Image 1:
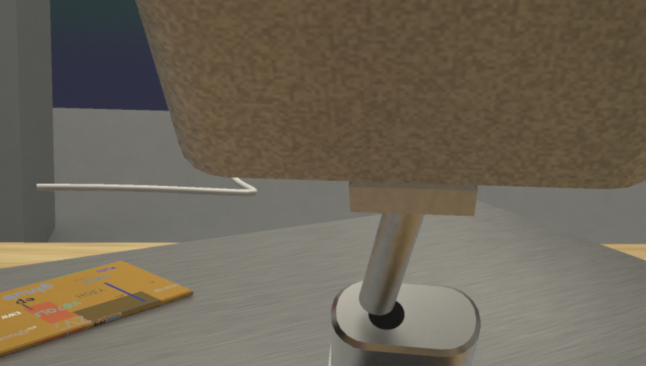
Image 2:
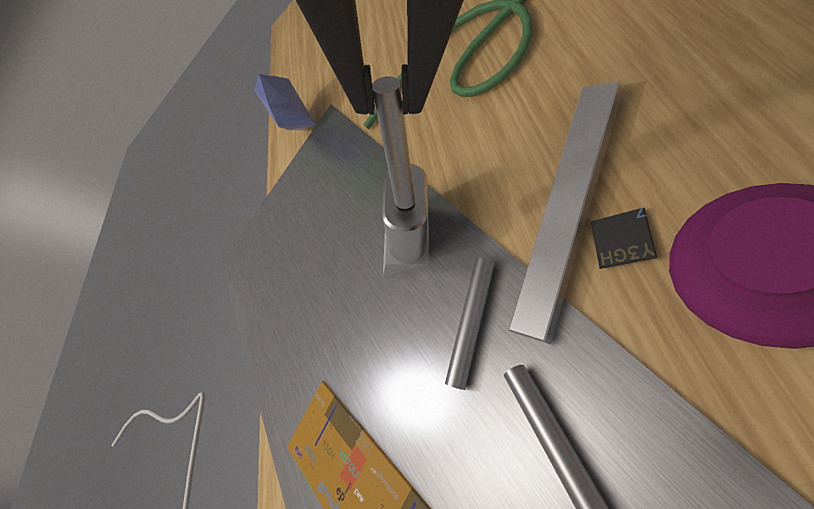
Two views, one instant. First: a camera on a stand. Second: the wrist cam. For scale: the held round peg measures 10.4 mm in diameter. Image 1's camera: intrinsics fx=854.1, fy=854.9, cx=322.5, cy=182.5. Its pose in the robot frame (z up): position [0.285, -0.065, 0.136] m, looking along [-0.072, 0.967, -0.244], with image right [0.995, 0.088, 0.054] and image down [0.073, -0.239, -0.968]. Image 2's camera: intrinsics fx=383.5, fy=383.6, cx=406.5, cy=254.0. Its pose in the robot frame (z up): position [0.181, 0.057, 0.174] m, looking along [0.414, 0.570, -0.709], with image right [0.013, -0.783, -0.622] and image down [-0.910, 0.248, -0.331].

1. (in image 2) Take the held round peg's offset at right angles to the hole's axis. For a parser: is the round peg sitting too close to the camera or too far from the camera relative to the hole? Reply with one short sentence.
It is too close to the camera.

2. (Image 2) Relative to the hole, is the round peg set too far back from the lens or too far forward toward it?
Too far forward toward the lens, 3.0 mm.

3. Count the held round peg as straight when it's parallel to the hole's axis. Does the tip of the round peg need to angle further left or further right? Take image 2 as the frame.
Further left

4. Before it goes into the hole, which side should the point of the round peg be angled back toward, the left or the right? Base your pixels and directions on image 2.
It should be angled back toward the left.

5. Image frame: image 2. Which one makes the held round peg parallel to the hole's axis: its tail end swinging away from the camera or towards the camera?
towards

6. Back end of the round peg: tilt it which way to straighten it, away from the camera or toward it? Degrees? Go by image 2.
Toward the camera, 8°

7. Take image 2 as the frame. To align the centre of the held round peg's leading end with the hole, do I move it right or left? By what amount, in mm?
right, 0.3 mm
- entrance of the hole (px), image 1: (386, 313)
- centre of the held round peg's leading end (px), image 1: (376, 299)
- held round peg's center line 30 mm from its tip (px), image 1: (397, 232)
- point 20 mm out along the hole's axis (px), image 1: (389, 275)
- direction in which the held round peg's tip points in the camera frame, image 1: [-0.13, 0.67, 0.73]
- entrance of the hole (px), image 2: (405, 203)
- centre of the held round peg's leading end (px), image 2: (404, 200)
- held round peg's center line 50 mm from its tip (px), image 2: (391, 118)
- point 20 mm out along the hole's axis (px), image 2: (404, 180)
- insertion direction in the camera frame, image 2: [0.03, 0.41, 0.91]
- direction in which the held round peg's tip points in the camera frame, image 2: [0.10, 0.53, 0.84]
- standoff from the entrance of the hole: 7.0 mm
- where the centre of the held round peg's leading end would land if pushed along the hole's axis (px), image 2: (405, 208)
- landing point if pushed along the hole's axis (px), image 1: (375, 312)
